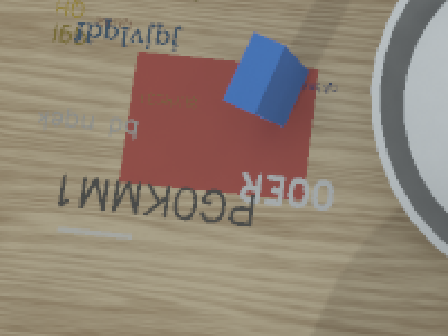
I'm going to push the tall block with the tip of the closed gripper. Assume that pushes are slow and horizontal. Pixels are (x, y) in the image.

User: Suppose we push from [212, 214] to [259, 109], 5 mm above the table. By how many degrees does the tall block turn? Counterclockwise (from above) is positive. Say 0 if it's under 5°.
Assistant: -18
